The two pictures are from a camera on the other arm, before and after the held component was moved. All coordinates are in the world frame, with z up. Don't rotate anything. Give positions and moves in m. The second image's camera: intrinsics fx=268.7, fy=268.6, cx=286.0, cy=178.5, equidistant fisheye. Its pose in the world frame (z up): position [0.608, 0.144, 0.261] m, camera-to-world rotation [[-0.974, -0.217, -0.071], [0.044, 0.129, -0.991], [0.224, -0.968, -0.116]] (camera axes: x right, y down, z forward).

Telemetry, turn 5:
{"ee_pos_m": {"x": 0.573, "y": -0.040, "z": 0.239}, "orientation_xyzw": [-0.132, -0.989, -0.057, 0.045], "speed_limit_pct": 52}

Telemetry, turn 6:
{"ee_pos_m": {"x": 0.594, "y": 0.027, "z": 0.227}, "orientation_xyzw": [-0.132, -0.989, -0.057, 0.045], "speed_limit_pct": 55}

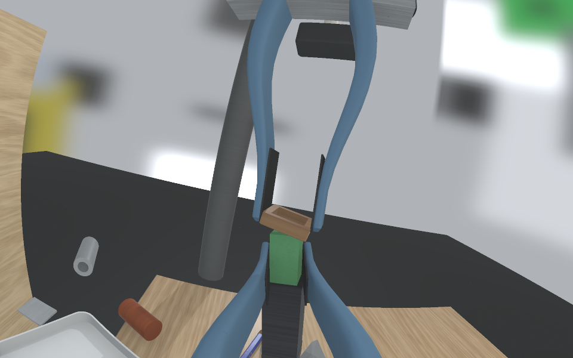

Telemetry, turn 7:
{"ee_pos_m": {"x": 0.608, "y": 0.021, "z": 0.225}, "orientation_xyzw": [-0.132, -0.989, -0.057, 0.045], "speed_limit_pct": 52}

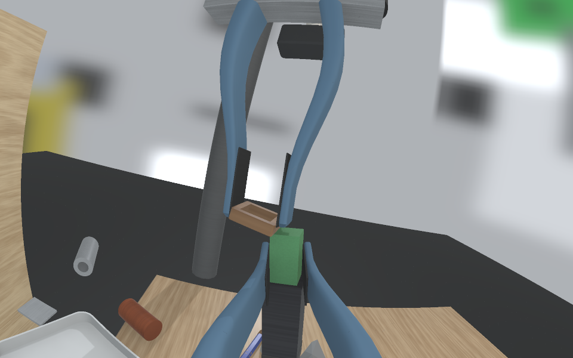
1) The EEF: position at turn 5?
{"x": 0.573, "y": -0.040, "z": 0.239}
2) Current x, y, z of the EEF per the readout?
{"x": 0.608, "y": 0.021, "z": 0.225}
